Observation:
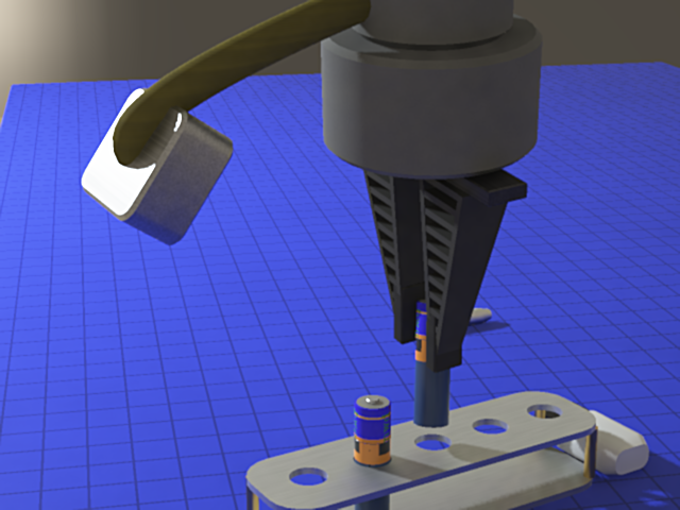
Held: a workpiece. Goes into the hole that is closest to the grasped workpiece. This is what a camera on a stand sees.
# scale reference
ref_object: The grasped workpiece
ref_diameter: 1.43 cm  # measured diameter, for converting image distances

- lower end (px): (431, 424)

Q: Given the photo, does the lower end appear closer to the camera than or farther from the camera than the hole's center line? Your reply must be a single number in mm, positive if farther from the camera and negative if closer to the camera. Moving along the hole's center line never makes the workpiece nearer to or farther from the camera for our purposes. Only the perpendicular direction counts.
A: -1.4

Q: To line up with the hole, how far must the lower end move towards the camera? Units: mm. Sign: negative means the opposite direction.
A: -1.4
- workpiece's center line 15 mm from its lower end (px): (432, 387)
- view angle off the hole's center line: 64 deg
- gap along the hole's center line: 8.5 mm
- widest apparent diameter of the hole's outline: 37 px
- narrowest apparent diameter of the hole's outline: 16 px

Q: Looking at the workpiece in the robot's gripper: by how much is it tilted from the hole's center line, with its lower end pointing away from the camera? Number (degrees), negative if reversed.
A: -12
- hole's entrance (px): (433, 442)
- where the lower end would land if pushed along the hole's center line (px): (430, 443)
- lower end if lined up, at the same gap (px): (433, 422)

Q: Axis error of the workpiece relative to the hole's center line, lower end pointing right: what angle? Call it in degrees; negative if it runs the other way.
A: -1

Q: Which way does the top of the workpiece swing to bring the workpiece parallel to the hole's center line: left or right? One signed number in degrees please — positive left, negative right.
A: 1
